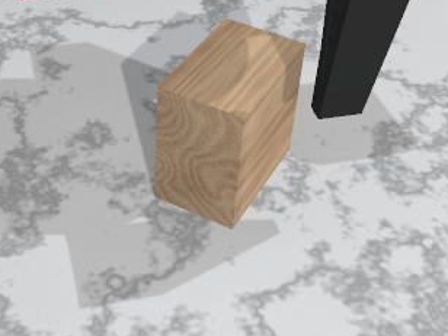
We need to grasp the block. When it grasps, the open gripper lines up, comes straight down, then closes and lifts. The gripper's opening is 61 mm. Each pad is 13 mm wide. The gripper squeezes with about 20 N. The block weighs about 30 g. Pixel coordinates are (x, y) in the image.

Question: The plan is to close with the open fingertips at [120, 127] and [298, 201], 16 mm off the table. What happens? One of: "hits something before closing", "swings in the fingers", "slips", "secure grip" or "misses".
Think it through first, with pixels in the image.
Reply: Way in: clear.
The fingers overlap it by 27 mm from their tips.
Width at the pads: 27 mm
Once gripped, the pads press on it head-on.
Weight: about 30 g
Center of mass: [229, 120], 18 mm horizontally from the middle of where it's gripped
The pads can hold that.
Answer: secure grip
